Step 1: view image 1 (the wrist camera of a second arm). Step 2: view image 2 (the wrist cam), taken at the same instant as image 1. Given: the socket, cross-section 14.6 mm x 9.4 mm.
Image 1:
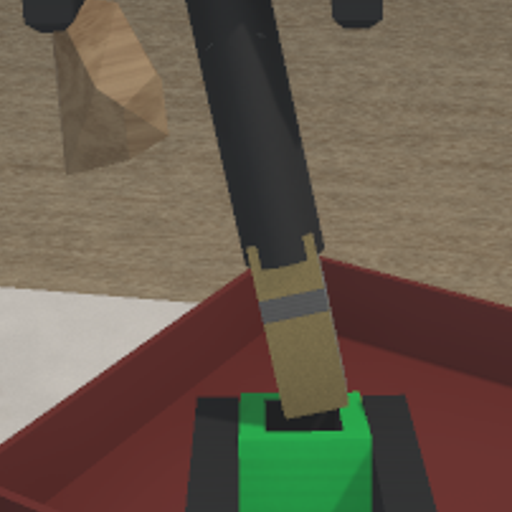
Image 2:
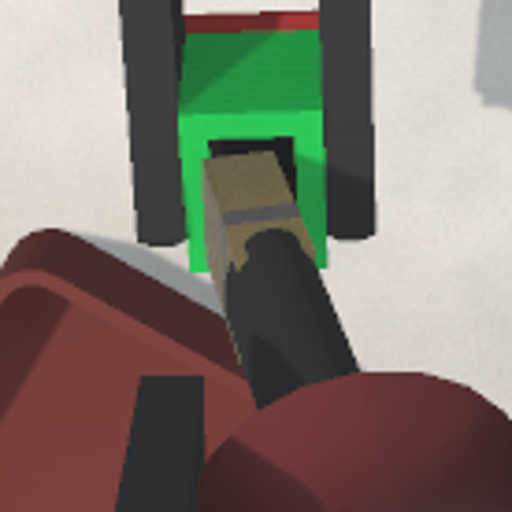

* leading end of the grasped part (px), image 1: [316, 398]
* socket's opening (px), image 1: [302, 414]
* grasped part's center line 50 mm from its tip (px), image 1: [232, 19]
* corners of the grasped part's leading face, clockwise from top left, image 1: [287, 390], [344, 378], [348, 406], [287, 419]
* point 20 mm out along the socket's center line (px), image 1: [301, 264]
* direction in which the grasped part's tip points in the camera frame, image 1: [0.22, 0.96, 0.17]
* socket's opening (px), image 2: [254, 193]
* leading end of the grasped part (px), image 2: [238, 203]
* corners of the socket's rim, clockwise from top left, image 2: [210, 141], [292, 138], [297, 245], [217, 247]
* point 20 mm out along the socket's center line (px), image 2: [251, 289]
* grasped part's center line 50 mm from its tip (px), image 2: [335, 463]
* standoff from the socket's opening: 2.2 mm
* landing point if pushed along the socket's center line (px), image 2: [238, 193]
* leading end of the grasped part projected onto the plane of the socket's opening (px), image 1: [316, 414]

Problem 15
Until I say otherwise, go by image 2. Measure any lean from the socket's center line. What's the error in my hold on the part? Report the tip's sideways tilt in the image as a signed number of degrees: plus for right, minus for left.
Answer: -12°

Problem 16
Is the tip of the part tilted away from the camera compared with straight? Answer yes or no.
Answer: yes

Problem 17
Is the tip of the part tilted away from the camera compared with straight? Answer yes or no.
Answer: yes

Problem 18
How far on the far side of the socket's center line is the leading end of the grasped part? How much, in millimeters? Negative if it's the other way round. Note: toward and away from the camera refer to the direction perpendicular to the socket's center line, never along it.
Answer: 0.0

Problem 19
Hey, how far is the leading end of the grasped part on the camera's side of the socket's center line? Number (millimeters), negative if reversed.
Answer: 0.0

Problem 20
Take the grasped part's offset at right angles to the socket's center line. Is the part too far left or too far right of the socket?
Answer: left
